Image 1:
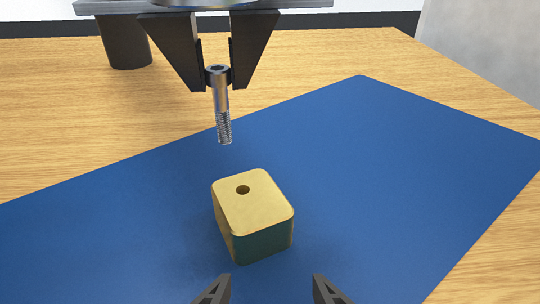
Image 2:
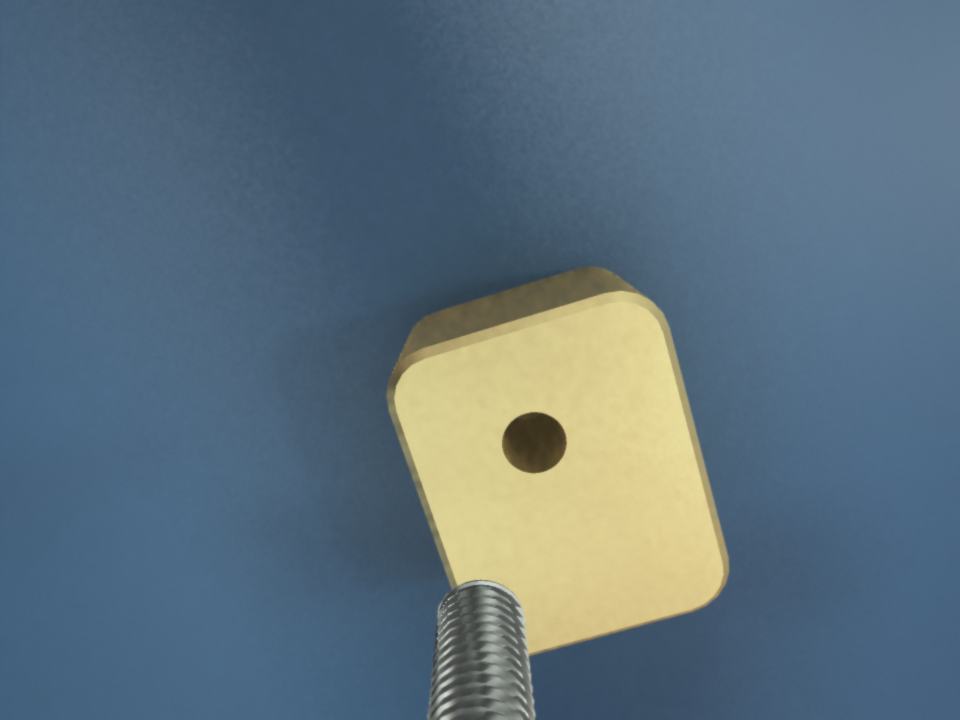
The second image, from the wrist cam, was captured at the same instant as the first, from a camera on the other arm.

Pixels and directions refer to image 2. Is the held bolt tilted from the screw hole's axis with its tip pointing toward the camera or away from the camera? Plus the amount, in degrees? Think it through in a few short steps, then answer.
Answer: Tip at (481, 617)
10 mm back along its center line: (481, 675)
If it were straight, that would be at (481, 674)
The difference has a component of 1.1 px away from the camera
At about 8.87 px/mm, that's 1.1 / 8.87 = 0.1 mm
Its back end leans asin(0.1 / 10) = 1° that way, so its tip points toward the camera
So: toward, 1 deg
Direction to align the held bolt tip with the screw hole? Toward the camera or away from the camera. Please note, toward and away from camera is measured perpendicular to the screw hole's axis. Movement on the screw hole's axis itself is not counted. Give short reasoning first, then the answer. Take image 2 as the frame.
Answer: Image 2: tip at (481, 617), screw hole at (534, 443)
Image 1: tip at (225, 141), screw hole at (242, 189)
Let g be the gap along the axis, d the offset away from image 2's camera, and s the offset to the right in image 2
s ≈ -9.5 mm
In image 2 it looks 17.8 mm out along the axis: 0.35 g + 0.93 d + 0.1 s = 17.8
In image 1 it looks 34.1 mm out along the axis: 0.73 g - 0.68 d + 0.08 s = 34.1
Solving: g = 49.3 mm, d = 1.6 mm
So: toward
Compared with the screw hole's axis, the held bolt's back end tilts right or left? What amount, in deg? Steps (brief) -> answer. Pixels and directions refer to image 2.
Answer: Tip at (481, 617)
10 mm back along its center line: (481, 675)
If it were straight, that would be at (481, 674)
The difference has a component of 0.2 px left
At about 10.1 px/mm, that's 0.2 / 10.1 = 0.0 mm
Its back end leans asin(0.0 / 10) = 0° that way
So: 0 deg
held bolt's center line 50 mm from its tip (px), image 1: (217, 71)
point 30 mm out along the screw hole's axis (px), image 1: (240, 159)
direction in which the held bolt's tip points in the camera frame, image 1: [0.00, 0.80, 0.60]
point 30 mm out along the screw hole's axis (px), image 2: (549, 519)
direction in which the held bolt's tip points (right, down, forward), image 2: [0.00, -0.24, 0.97]
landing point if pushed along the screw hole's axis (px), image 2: (480, 457)
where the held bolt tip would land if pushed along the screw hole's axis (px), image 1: (231, 193)
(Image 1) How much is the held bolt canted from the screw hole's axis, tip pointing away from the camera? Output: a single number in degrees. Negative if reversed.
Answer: 1
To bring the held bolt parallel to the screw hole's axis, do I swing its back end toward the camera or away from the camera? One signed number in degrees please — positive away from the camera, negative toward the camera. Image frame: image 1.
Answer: 1
